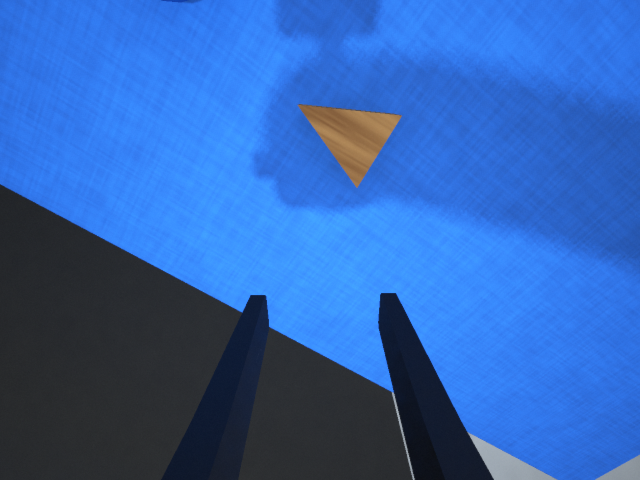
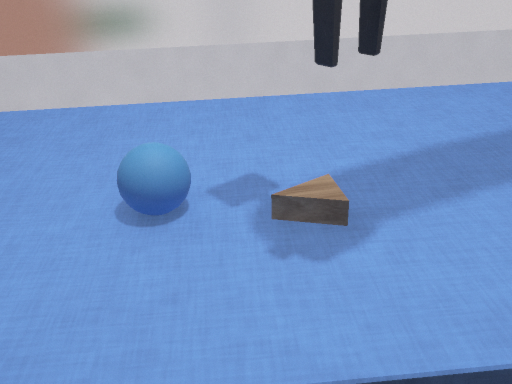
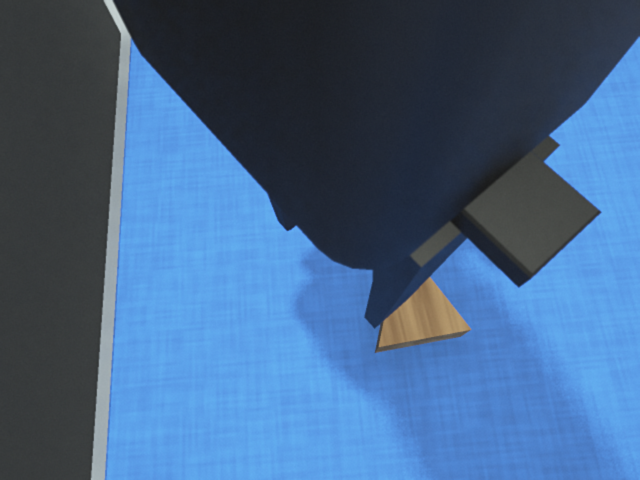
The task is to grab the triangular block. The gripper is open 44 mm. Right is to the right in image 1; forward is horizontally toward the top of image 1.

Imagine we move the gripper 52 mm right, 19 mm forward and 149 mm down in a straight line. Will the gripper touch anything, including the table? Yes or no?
Yes
